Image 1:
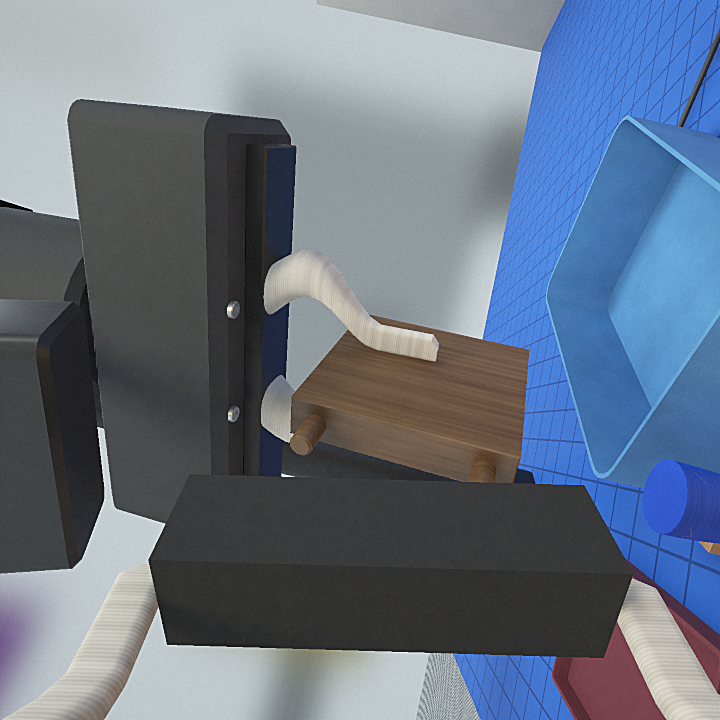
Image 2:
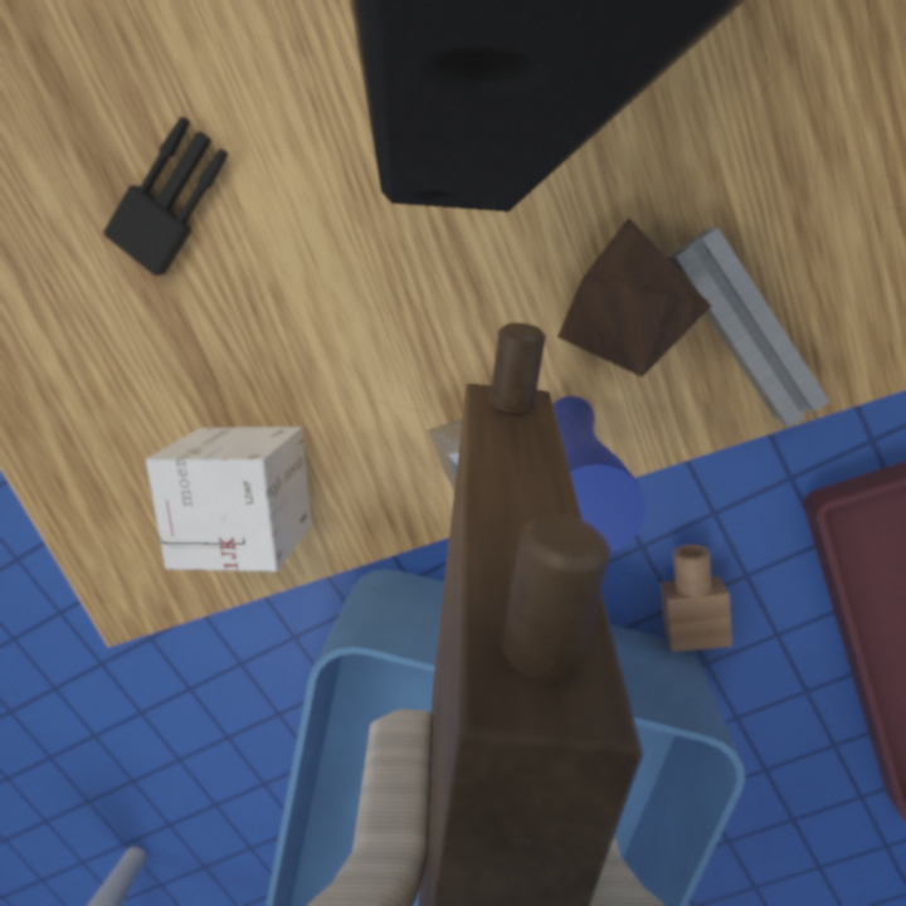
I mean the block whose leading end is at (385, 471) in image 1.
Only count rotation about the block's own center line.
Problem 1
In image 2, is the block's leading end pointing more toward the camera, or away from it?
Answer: Toward
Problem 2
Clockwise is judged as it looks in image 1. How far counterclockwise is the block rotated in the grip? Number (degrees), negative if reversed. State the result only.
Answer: -1
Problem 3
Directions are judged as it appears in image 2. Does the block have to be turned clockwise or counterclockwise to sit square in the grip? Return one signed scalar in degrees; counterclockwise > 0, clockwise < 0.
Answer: 1
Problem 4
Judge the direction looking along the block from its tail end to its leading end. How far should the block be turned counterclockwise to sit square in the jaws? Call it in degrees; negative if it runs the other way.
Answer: -1
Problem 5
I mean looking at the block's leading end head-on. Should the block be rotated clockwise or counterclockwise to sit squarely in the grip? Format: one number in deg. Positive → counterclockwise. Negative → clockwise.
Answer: 1
